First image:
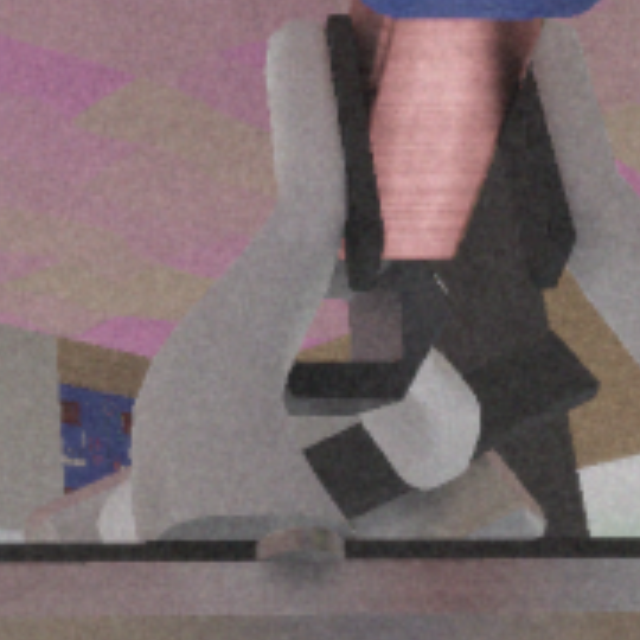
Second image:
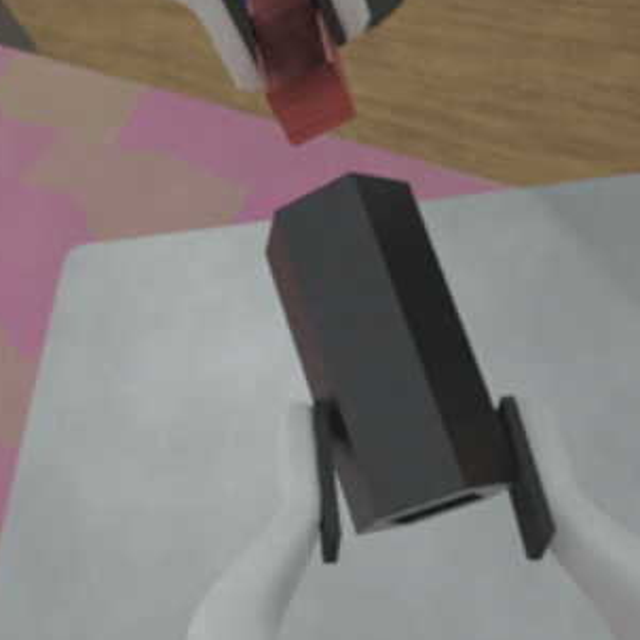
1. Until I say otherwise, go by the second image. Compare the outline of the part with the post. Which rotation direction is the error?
Counterclockwise
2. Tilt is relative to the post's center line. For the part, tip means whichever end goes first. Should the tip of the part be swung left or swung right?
It should be swung right.
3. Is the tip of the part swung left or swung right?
It's swung left.
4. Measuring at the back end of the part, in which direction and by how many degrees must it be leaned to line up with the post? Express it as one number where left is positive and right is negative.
+5.7°
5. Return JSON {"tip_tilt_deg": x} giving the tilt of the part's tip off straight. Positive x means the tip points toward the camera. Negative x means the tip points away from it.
{"tip_tilt_deg": 20.1}
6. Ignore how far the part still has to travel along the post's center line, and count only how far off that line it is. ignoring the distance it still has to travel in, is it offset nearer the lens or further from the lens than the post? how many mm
further from the lens, 2.0 mm
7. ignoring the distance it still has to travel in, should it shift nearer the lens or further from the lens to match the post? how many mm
nearer the lens, 2.0 mm
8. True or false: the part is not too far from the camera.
False
